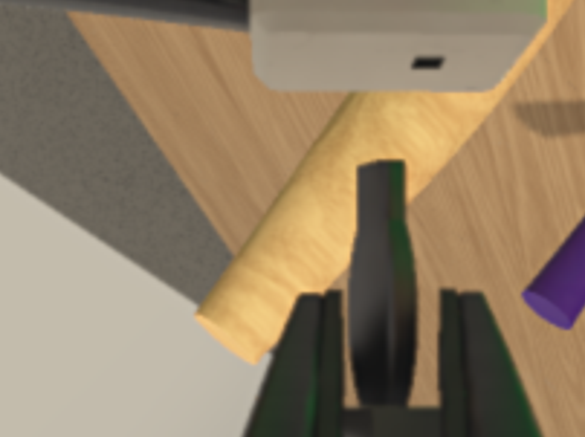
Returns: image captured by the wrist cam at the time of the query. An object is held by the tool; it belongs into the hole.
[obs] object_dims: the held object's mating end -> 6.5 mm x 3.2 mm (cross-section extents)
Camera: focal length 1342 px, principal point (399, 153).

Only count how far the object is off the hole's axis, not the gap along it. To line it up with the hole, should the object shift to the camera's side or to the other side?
the other side
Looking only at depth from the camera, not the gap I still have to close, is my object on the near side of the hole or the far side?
It's on the near side.
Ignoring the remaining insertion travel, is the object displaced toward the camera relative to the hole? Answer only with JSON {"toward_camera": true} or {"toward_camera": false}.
{"toward_camera": true}
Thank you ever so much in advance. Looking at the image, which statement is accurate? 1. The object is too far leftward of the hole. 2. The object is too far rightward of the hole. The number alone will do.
1
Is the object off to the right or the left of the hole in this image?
The left
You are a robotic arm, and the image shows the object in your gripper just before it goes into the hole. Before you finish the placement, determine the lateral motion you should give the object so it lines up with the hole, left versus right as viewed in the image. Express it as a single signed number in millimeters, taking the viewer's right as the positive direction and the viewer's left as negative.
+5 mm
